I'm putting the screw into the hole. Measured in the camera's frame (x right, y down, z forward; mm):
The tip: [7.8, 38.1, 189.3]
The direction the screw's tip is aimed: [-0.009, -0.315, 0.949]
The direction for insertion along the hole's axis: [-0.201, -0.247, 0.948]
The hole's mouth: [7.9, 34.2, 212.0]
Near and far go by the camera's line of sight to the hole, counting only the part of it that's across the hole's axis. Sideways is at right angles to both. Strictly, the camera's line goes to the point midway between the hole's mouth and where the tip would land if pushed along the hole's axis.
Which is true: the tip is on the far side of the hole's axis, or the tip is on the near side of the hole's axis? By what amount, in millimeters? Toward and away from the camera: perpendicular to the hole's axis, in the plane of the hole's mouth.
3.9 mm to the near side

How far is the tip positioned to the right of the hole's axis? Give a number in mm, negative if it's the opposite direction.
-3.3

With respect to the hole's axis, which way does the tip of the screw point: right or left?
Right
